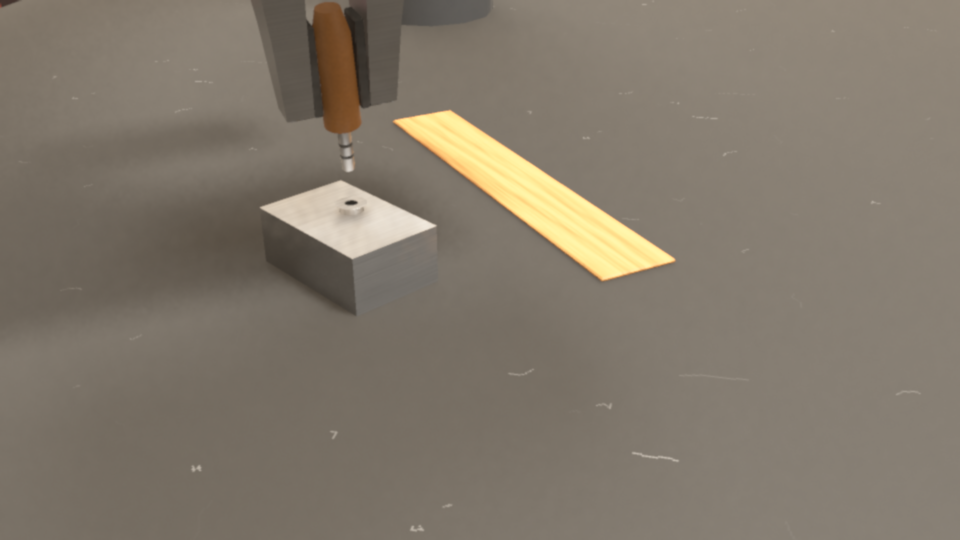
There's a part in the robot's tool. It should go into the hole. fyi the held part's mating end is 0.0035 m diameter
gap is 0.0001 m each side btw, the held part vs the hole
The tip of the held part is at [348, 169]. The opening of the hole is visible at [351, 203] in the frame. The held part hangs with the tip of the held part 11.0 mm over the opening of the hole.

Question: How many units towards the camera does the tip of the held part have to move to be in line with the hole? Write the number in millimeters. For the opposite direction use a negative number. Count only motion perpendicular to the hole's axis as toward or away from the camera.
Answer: -3

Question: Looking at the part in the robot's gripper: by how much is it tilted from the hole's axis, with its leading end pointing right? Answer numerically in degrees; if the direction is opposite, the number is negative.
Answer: 3

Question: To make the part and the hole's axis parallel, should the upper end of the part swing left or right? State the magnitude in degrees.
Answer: 3° right

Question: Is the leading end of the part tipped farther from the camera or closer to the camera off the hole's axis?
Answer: Farther
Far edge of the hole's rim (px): [351, 200]
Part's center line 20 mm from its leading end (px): [340, 103]
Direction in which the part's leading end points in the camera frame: [0.03, 0.77, 0.64]
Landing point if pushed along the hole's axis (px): [351, 207]
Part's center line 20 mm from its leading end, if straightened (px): [343, 96]
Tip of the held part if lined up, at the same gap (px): [348, 165]
